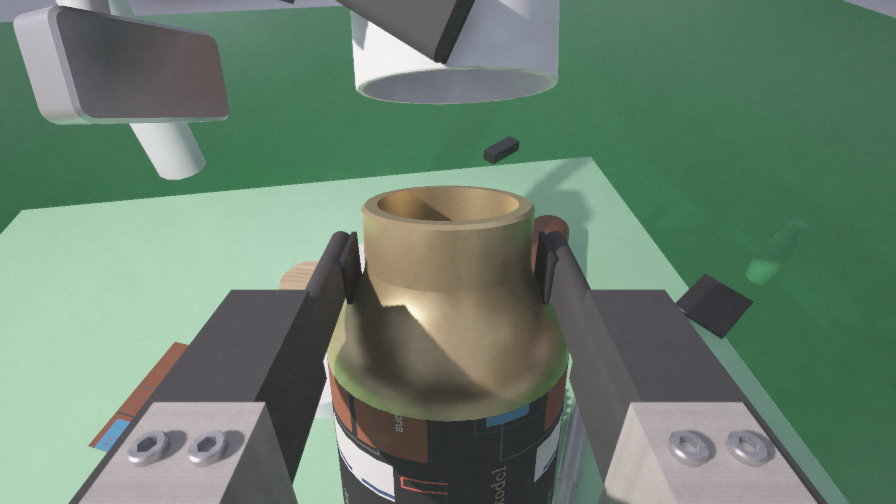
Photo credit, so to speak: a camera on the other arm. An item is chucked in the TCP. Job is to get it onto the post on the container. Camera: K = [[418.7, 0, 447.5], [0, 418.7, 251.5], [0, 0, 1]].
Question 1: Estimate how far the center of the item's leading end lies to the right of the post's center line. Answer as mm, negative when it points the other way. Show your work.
Leading end at (456, 90), post at (447, 201)
Gap along the axis ≈ 30.1 mm
Pushed straight on, it lands at (455, 198)
Its miss has a component of 7.8 px right
Scale that way ≈ 3.41 px/mm
Offset = 7.8 / 3.41 = 2.3 mm
Answer: 2.3

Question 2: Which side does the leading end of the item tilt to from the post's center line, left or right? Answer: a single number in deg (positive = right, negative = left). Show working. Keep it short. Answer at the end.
Leading end at (456, 90)
10 mm back along its center line: (455, 50)
If it were straight, that would be at (456, 49)
The difference has a component of 1.2 px left
At about 3.75 px/mm, that's 1.2 / 3.75 = 0.3 mm
Its tail end leans asin(0.3 / 10) = 2° that way, so its leading end points right
Answer: 2

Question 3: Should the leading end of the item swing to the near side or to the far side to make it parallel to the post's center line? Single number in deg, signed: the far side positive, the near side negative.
9

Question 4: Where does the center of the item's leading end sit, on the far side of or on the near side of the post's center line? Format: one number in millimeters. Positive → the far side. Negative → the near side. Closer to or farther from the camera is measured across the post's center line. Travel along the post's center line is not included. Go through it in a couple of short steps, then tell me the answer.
Leading end at (456, 90), post at (447, 201)
Gap along the axis ≈ 30.1 mm
Pushed straight on, it lands at (455, 198)
Its miss has a component of 3.4 px to the far side
Scale that way ≈ 0.78 px/mm
Offset = 3.4 / 0.78 = 4.4 mm
Answer: 4.4
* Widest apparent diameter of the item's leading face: 201 px
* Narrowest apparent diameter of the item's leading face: 36 px
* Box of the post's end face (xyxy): [364, 185, 531, 224]
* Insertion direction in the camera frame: [0.00, 0.94, 0.35]
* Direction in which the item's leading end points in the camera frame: [0.03, 0.98, 0.20]
